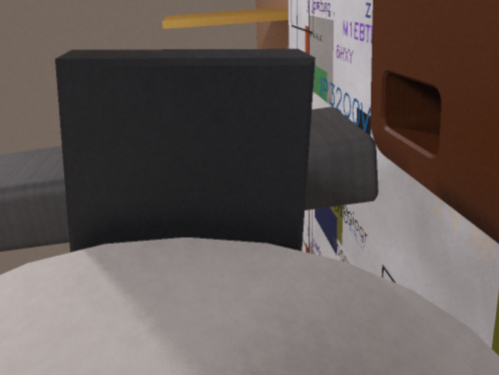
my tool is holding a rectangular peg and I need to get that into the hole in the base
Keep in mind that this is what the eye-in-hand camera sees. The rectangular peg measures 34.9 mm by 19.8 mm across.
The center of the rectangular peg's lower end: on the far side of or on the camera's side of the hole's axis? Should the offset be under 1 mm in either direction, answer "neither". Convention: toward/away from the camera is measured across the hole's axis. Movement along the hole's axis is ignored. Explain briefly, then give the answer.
Tip at (354, 148), hole at (406, 110)
Gap along the axis ≈ 20.0 mm
Pushed straight in, it lands at (420, 144)
Its miss has a component of 9.3 px towards the camera
Scale that way ≈ 1.61 px/mm
Offset = 9.3 / 1.61 = 5.8 mm
Answer: Camera's side

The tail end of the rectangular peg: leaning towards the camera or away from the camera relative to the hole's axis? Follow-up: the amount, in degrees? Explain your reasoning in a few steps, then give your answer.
If it were straight, the rectangular peg would be seen about 70° from end-on
It's seen about 72° from end-on
Its tail end leans 72 - 70 = 2° away from the camera, so its tip points towards the camera
Answer: Away, 2°

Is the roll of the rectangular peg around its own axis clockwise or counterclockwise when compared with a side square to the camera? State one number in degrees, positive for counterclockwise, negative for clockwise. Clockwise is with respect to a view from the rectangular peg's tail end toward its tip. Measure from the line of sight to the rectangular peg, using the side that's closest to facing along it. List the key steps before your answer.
Across its tip, its midline runs from (353, 122) to (356, 174)
Square to the camera, that would run from (348, 120) to (360, 177)
So it's rolled about 24° clockwise
Answer: -24

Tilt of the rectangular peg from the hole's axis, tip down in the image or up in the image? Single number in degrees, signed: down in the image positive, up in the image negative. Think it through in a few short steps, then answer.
Tip at (354, 148)
50 mm back along its center line: (193, 171)
If it were straight, that would be at (191, 159)
The difference has a component of 12.5 px down in the image
At about 3.27 px/mm, that's 12.5 / 3.27 = 3.8 mm
Its tail end leans asin(3.8 / 50) = 4° that way, so its tip points up in the image
Answer: -4

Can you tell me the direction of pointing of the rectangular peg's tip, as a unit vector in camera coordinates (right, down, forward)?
[0.99, -0.15, -0.04]
